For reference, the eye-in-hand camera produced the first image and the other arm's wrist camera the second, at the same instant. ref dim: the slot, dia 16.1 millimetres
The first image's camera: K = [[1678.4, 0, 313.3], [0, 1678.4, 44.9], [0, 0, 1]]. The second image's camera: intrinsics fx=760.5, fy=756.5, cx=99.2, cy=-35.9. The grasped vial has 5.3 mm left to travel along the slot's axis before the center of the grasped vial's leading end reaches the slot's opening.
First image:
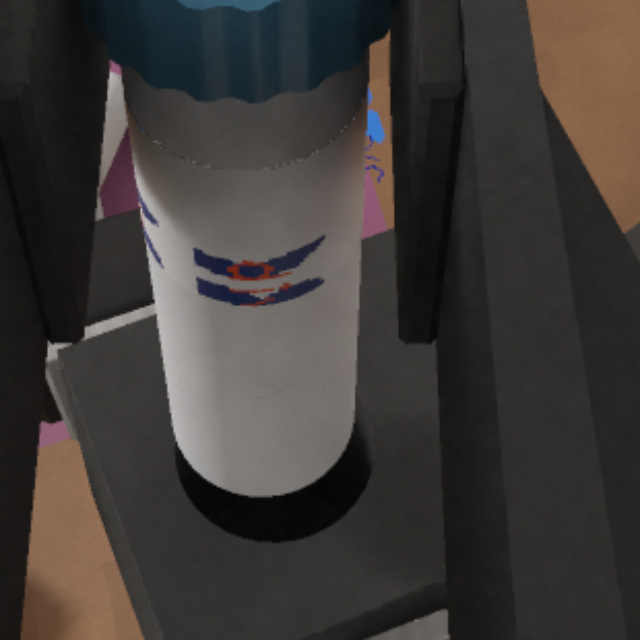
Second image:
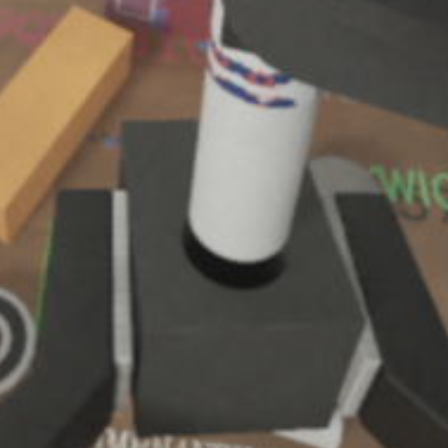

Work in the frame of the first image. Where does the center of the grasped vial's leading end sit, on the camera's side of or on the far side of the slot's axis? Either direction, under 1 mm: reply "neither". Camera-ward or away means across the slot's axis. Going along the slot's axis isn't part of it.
neither

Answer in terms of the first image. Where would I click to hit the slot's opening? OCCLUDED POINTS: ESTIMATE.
(274, 446)

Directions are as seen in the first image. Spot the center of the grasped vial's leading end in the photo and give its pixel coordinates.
(263, 416)

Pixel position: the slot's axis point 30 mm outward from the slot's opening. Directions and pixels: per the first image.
(266, 248)

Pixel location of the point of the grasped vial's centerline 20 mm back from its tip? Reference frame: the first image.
(256, 284)

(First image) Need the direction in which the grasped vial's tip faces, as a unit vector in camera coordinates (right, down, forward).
[0.00, 0.63, 0.78]

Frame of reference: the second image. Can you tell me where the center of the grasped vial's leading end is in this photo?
(238, 222)

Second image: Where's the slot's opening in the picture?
(235, 241)

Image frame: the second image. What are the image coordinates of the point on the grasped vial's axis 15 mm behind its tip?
(251, 149)

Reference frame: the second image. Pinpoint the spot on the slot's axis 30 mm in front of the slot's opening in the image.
(261, 92)

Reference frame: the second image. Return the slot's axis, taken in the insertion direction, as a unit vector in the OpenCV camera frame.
[-0.01, 0.84, 0.55]

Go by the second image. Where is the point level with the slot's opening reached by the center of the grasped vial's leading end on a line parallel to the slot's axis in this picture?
(234, 245)

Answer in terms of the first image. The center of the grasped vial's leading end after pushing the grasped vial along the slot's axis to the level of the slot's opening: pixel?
(265, 445)
